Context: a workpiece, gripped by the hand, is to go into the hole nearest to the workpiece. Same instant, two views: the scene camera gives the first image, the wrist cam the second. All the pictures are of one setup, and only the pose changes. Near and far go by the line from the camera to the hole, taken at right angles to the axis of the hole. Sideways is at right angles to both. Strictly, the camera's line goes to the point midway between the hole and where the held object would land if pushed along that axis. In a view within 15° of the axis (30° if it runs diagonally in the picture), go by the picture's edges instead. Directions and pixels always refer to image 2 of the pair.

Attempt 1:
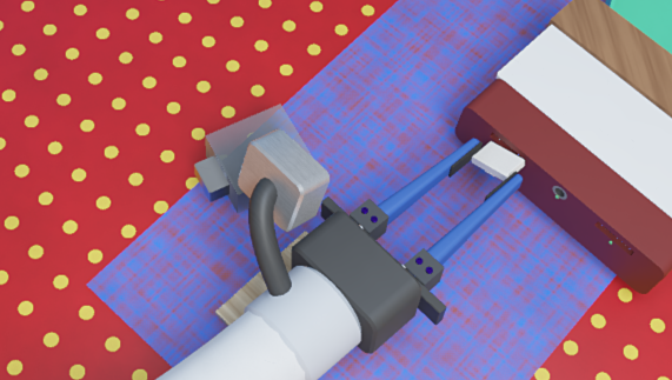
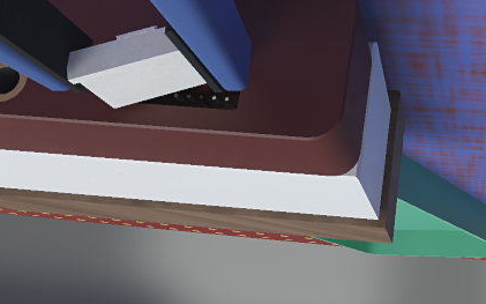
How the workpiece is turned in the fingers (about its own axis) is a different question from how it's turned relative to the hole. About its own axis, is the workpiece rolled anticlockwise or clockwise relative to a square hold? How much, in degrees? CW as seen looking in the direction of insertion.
anticlockwise, 17°

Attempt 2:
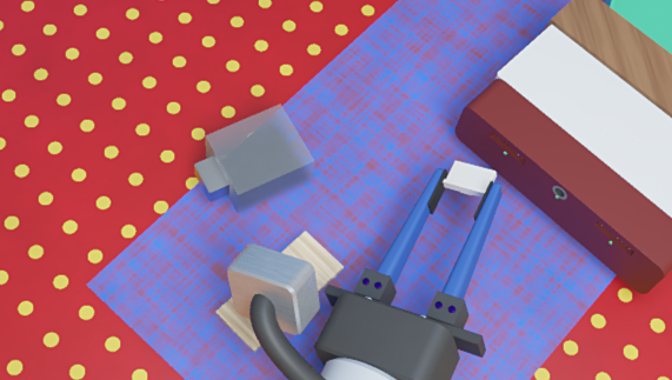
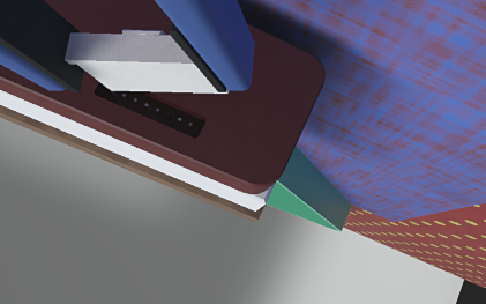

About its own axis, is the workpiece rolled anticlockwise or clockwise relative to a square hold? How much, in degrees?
clockwise, 2°

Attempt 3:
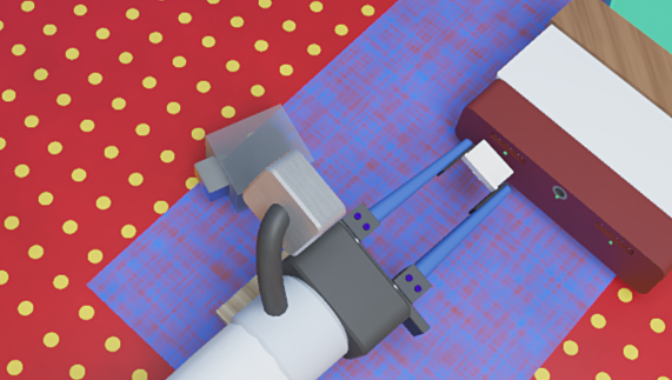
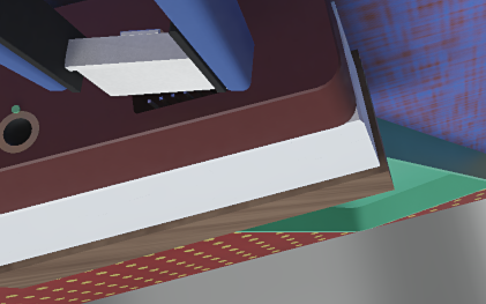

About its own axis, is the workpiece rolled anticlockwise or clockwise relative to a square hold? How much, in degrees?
anticlockwise, 4°

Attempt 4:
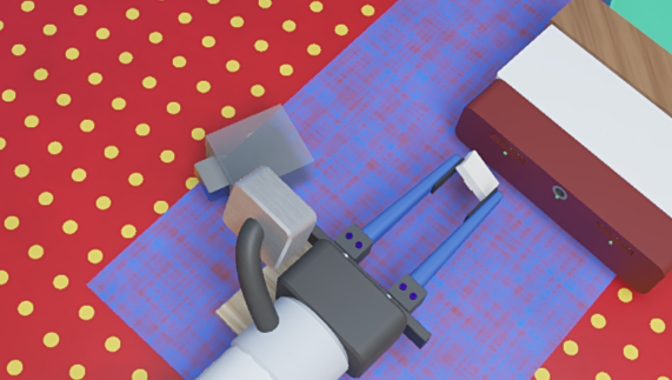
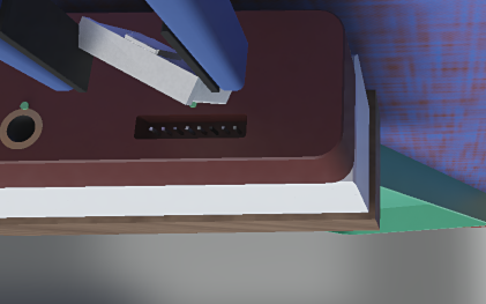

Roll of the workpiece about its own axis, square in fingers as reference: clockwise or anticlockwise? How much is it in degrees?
clockwise, 26°
